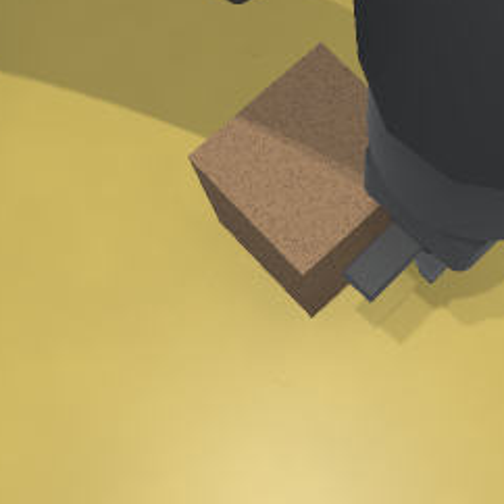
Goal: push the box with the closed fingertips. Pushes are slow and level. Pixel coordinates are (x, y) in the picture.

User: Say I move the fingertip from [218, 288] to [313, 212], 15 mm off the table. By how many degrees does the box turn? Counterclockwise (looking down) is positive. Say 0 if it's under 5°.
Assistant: 0

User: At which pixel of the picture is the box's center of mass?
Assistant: [316, 191]

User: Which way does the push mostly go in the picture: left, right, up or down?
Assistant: right
